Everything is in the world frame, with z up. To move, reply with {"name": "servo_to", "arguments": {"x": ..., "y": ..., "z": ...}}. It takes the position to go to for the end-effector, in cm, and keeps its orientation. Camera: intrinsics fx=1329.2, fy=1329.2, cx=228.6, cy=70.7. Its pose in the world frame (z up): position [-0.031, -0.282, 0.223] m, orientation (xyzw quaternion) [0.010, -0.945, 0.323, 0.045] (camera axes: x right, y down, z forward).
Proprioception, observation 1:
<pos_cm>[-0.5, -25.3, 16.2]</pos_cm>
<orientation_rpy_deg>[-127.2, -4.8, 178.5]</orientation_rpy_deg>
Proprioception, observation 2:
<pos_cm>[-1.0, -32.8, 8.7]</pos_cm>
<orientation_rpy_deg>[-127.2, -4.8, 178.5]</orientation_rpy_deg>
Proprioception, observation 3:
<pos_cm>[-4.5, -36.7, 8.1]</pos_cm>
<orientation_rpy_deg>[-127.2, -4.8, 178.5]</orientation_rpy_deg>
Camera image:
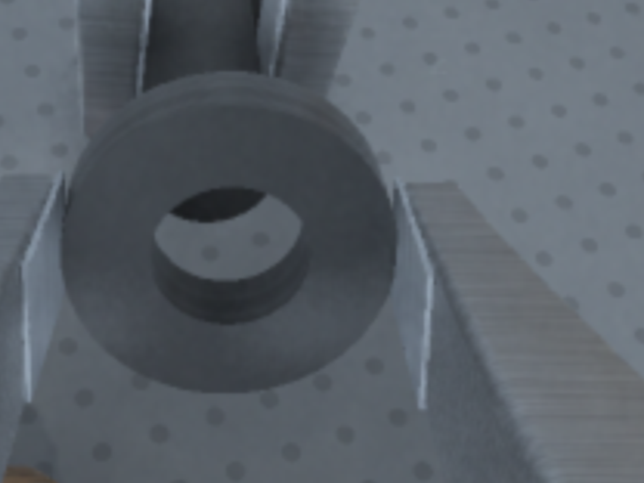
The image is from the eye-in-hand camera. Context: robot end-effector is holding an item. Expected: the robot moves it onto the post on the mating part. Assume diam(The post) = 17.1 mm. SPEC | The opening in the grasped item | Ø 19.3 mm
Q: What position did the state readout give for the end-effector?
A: [-4.5, -36.7, 8.1]
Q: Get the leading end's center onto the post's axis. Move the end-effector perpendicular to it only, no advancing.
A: {"name": "servo_to", "arguments": {"x": -4.3, "y": -36.9, "z": 8.5}}
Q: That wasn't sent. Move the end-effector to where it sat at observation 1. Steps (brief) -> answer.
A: Now at [-4.5, -36.7, 8.1]
Move by [4.0, 11.4, 8.1]
x: -4.5 + 4.0 = -0.5
y: -36.7 + 11.4 = -25.3
z: 8.1 + 8.1 = 16.2
So: {"name": "servo_to", "arguments": {"x": -0.5, "y": -25.3, "z": 16.2}}
